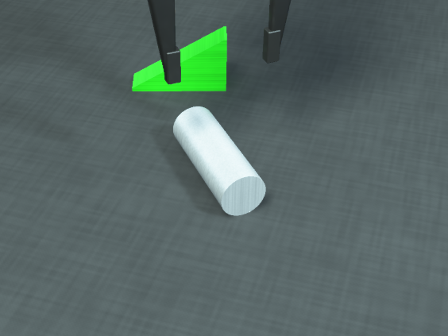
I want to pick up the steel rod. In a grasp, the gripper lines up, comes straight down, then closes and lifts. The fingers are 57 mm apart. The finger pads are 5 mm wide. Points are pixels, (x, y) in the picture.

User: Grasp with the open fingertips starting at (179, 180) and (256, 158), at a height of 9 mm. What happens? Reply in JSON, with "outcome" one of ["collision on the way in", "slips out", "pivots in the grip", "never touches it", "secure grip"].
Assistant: {"outcome": "secure grip"}
